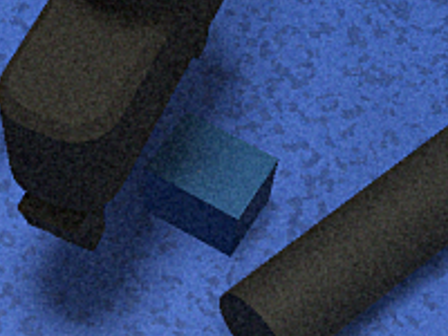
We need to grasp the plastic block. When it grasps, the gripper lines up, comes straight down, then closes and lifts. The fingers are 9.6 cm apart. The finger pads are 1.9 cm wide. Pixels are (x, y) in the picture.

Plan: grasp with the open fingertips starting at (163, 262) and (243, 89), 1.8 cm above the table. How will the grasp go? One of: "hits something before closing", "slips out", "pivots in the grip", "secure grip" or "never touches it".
secure grip
